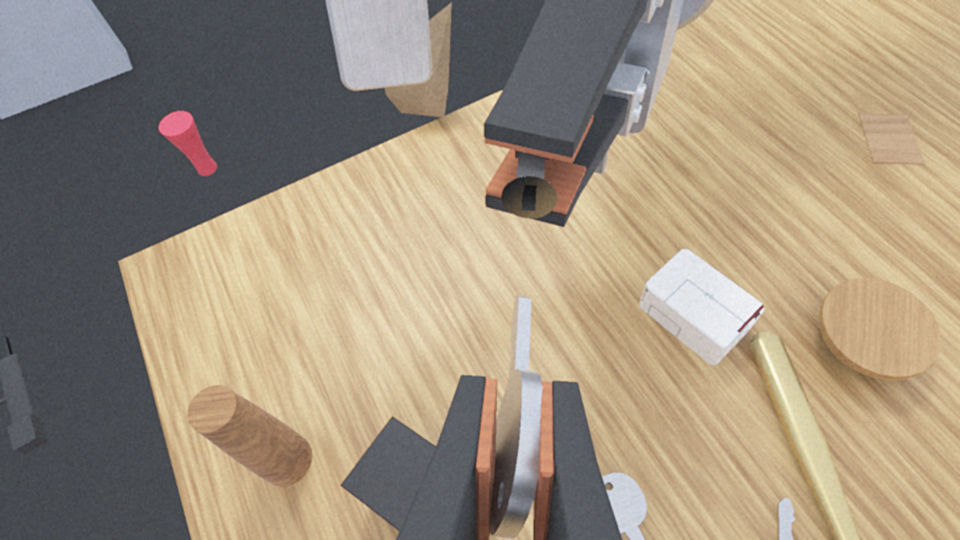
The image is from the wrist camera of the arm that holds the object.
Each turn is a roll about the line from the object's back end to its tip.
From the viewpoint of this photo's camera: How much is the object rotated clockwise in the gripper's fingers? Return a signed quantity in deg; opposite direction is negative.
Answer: 11.7
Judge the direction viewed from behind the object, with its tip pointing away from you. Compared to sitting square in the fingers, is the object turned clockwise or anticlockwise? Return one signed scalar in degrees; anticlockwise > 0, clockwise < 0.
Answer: -11.7
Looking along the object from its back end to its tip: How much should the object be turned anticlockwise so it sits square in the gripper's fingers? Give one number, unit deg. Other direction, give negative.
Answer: 11.7
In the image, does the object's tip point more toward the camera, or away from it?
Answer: away
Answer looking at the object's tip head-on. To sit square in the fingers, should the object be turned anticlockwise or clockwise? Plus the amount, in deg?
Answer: clockwise, 11.7°
